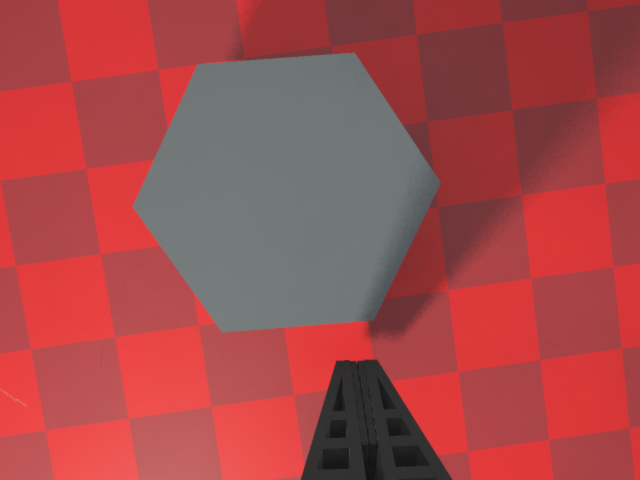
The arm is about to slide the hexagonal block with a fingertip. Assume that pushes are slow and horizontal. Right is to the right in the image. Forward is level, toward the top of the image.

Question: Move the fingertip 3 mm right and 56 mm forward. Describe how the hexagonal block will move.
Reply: It slides, and turns counterclockwise by about 40° (seen from above).

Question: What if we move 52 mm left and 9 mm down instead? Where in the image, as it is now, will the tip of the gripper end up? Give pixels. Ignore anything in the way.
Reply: [171, 373]
